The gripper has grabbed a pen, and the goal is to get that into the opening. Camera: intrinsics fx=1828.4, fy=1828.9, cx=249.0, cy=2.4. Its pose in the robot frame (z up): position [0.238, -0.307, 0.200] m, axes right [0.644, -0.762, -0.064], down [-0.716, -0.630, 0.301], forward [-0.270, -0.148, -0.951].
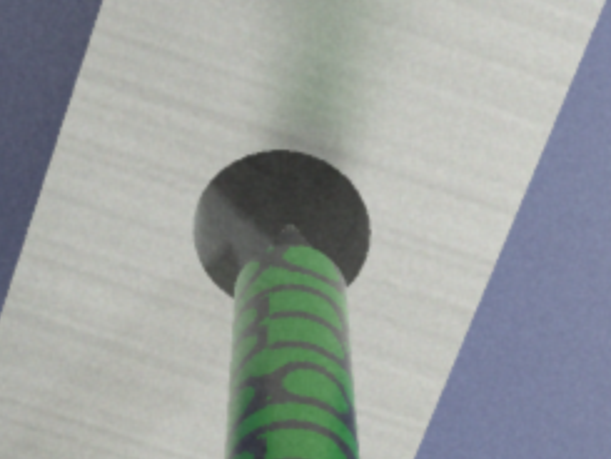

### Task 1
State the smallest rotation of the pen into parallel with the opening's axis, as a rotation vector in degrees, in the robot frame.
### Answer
[-1, -3, 0]
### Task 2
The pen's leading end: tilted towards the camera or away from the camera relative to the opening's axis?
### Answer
Away
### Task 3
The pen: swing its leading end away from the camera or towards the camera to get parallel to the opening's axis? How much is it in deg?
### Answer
Towards, 2 deg
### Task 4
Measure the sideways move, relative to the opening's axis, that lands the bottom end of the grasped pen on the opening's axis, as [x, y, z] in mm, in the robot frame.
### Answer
[-0.9, 0.3, 0.0]
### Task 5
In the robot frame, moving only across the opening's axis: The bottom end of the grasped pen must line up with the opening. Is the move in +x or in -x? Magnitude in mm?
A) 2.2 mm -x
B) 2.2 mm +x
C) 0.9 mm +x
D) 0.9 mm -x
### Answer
D
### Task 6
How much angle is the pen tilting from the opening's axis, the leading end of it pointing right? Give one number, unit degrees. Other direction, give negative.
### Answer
-2
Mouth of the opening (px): [281, 232]
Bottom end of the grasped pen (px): [290, 229]
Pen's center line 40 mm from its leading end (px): [291, 433]
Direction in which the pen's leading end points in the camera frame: [0.02, -0.28, 0.96]
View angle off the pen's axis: 23 deg
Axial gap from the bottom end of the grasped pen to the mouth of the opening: 0.2 mm
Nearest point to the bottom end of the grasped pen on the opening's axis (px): [281, 233]
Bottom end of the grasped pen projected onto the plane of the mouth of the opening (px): [290, 228]
